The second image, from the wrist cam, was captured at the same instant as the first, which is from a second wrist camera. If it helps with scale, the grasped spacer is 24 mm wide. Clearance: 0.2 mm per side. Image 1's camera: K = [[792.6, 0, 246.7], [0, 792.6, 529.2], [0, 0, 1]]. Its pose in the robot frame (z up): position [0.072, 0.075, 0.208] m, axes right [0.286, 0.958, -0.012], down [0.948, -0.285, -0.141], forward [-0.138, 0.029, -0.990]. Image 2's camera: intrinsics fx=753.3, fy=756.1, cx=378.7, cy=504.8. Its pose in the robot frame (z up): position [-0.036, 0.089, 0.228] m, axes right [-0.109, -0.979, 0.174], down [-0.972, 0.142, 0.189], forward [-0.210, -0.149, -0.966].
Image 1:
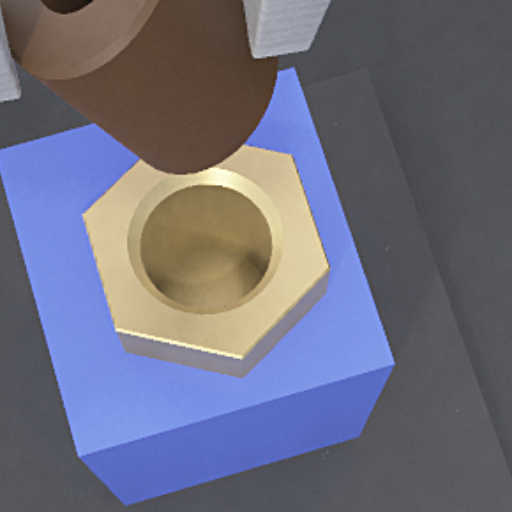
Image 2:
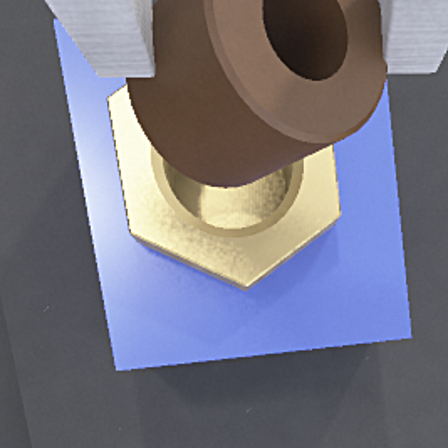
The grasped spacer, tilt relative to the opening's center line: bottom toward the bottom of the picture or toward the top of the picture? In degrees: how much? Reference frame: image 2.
down, 2 degrees
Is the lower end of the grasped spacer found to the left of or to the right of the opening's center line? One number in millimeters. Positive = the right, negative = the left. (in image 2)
-2
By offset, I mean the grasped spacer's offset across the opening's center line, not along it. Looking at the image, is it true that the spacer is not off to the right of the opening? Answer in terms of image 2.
Yes
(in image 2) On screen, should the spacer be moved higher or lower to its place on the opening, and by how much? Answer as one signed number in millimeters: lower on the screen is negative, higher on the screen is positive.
+1 mm
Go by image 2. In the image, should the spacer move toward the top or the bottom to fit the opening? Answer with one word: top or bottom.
top
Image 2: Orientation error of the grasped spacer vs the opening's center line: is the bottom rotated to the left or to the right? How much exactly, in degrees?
left, 26 degrees
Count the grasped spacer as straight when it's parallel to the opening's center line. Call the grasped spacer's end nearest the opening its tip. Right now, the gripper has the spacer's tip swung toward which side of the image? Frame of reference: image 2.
Left
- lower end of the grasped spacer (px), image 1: [196, 83]
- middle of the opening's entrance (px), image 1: [205, 240]
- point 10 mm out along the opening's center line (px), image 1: [201, 210]
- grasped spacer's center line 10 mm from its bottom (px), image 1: [155, 41]
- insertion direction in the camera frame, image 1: [0.01, 0.14, 0.99]
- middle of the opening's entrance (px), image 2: [228, 158]
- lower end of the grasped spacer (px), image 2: [212, 95]
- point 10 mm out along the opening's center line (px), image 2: [227, 143]
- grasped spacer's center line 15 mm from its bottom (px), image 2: [263, 57]
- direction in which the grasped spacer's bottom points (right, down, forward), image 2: [-0.59, -0.12, 0.79]
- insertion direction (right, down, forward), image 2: [-0.17, -0.19, 0.97]
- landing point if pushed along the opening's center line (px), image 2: [220, 164]
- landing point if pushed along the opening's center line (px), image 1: [212, 232]
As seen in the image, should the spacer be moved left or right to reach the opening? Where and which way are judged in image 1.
Left
